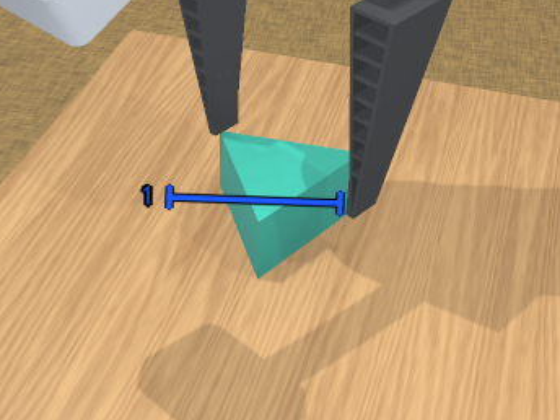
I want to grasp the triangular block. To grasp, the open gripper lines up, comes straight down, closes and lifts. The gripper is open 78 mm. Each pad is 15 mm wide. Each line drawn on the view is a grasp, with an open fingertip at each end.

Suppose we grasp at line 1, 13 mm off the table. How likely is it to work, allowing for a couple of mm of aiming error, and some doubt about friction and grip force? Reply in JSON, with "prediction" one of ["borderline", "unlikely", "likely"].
{"prediction": "unlikely"}
